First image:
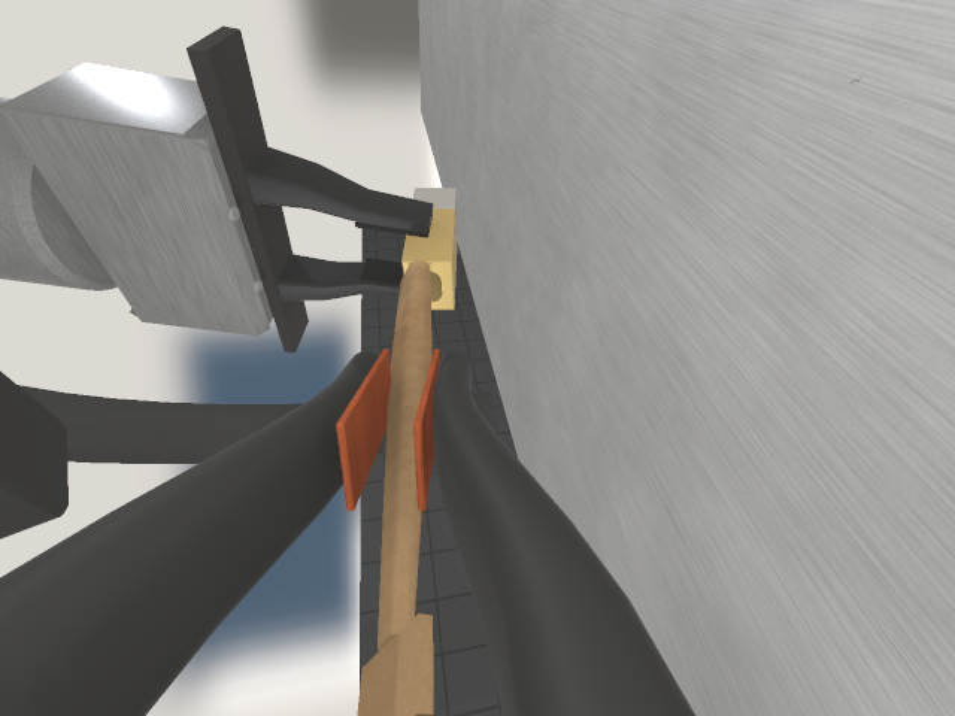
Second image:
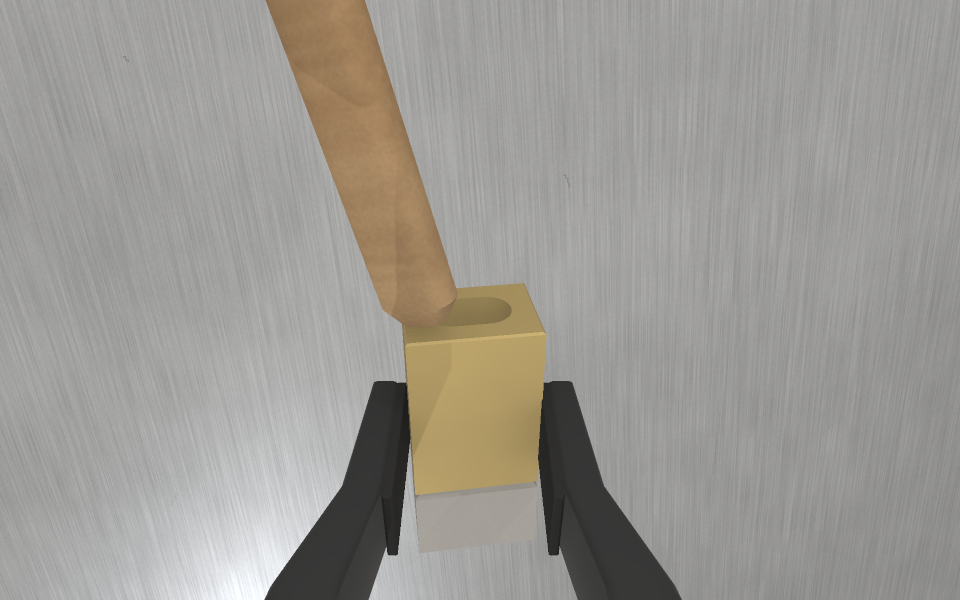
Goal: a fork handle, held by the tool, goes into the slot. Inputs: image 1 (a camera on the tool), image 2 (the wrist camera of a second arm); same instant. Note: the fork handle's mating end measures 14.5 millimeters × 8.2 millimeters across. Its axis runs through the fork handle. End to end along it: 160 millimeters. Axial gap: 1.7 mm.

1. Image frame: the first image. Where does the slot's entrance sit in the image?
(429, 287)
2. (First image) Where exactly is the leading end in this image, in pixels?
(415, 273)
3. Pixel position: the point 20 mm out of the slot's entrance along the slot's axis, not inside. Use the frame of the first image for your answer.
(425, 323)
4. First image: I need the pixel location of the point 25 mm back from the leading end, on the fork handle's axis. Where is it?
(414, 305)
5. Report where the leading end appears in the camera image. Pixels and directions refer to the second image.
(426, 319)
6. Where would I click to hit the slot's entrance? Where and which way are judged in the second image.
(469, 311)
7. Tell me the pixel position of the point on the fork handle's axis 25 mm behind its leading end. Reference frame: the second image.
(380, 188)
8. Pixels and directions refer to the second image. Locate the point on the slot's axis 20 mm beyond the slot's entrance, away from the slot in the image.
(468, 211)
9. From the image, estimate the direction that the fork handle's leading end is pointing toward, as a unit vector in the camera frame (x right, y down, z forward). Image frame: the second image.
[0.26, 0.86, 0.44]
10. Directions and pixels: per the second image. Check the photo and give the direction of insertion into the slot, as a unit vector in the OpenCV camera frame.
[0.01, 0.86, 0.51]
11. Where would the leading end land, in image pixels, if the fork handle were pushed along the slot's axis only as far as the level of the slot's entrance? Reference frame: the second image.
(426, 327)
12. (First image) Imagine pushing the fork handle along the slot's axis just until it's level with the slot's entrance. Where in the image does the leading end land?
(416, 270)
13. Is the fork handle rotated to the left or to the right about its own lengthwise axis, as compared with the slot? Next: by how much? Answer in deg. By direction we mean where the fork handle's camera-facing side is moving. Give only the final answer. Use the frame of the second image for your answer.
left, 32°
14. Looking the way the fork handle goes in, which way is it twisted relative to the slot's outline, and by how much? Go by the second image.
Clockwise, 32°
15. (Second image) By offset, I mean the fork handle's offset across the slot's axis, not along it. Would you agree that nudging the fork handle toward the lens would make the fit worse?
Yes
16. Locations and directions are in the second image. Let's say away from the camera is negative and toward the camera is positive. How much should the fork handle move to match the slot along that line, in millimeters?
-5 mm
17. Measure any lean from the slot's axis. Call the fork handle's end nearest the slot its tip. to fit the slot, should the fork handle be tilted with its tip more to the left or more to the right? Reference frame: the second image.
left
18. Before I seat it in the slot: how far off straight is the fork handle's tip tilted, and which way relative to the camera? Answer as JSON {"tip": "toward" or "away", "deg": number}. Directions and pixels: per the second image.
{"tip": "toward", "deg": 4}
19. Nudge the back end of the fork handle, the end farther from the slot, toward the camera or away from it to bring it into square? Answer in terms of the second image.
Toward the camera
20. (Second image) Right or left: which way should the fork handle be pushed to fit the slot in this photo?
It should be pushed to the right.
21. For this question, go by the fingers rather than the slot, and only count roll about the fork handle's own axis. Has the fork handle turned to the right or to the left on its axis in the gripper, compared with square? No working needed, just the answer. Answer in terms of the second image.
left
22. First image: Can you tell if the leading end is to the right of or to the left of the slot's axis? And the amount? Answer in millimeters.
left, 6 mm
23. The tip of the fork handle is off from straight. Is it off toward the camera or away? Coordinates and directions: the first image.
away
